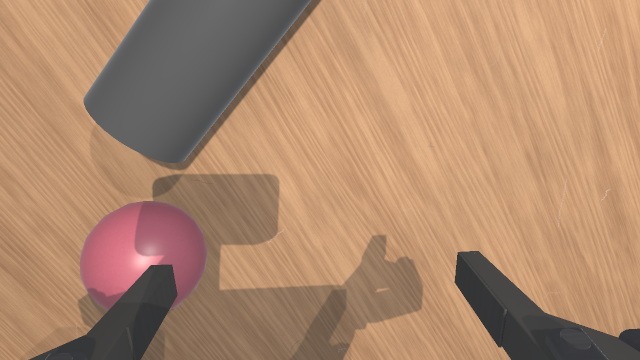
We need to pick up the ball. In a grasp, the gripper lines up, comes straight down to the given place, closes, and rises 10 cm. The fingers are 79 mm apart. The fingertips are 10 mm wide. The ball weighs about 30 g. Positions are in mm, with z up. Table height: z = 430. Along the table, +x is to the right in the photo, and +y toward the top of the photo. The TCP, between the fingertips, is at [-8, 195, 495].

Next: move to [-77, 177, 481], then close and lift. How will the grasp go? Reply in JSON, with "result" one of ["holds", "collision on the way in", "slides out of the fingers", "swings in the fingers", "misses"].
{"result": "misses"}

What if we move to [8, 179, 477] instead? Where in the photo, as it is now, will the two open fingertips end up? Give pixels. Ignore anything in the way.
[247, 290] and [475, 280]

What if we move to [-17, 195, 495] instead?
[144, 280] and [425, 267]

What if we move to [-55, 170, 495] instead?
[25, 355] and [291, 342]
